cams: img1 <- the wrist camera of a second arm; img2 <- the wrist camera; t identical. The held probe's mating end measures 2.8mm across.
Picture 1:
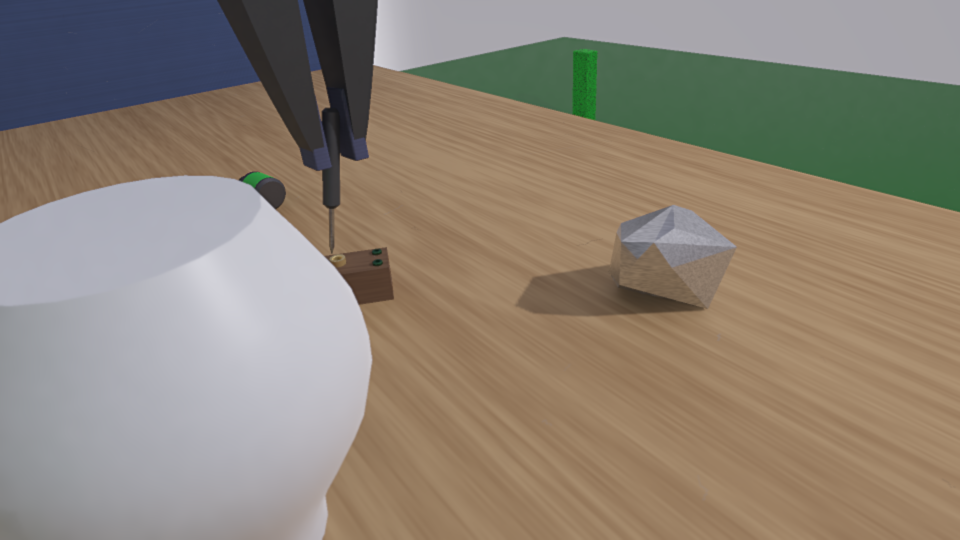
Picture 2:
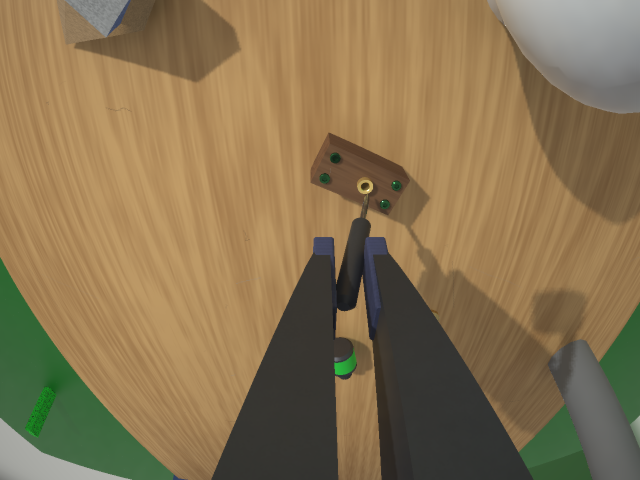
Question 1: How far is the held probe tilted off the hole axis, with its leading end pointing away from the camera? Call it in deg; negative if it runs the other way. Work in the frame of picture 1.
-10

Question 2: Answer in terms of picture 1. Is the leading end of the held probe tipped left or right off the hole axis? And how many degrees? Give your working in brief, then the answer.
Leading end at (331, 253)
50 mm back along its center line: (331, 157)
If it were straight, that would be at (312, 162)
The difference has a component of 19.7 px right
At about 2.1 px/mm, that's 19.7 / 2.1 = 9.4 mm
Its tail end leans asin(9.4 / 50) = 11° that way, so its leading end points left
=> left, 11°

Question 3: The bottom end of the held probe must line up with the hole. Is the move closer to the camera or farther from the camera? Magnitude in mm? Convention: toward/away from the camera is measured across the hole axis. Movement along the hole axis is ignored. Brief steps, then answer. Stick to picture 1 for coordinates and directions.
Picture 1: leading end at (331, 253), hole at (337, 258)
Picture 2: leading end at (367, 194), hole at (365, 186)
Let g be the gap along the axis, d the offset away from picture 1's camera, and s the offset to the right in picture 1
s ≈ -2.3 mm
In picture 1 it looks 2.6 mm out along the axis: 0.89 g + 0.45 d = 2.6
In picture 2 it looks 0.1 mm across the axis (right is positive): -0.58 d - 0.81 s = 0.1
Solving: g = 1.4 mm, d = 3.0 mm
=> closer, 3.0 mm
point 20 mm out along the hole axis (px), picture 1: (330, 223)
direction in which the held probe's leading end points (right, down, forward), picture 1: [-0.07, 0.95, 0.30]
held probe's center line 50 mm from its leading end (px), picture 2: (353, 261)
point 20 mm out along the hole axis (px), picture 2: (370, 205)
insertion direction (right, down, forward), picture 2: [-0.01, -0.57, 0.82]
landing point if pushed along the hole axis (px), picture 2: (367, 193)
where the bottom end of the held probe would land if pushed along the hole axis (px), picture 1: (332, 256)

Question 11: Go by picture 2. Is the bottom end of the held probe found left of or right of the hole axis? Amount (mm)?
right, 0.1 mm
